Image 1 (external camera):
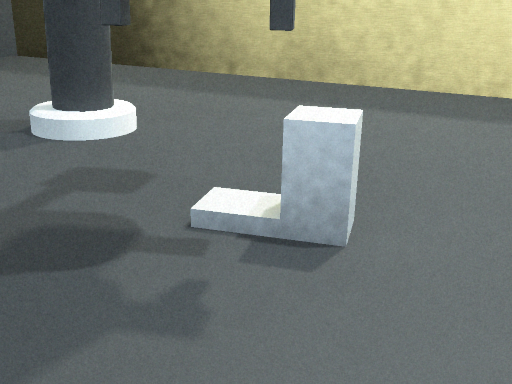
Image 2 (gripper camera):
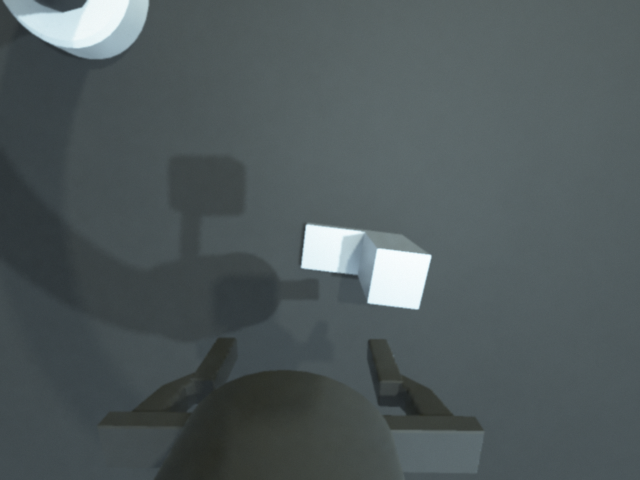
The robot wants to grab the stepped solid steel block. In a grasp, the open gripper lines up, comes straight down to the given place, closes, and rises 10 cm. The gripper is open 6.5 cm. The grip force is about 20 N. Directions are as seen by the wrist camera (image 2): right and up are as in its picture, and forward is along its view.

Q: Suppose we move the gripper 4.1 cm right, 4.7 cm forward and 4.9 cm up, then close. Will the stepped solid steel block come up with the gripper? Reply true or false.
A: false

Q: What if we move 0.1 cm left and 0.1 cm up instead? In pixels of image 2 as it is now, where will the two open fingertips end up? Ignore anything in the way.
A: [236, 345] and [365, 346]

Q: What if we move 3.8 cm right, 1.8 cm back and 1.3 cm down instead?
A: [312, 394] and [462, 396]

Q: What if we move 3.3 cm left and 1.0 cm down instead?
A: [172, 367] and [301, 369]

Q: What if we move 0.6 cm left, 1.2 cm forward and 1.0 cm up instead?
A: [232, 320] and [351, 322]
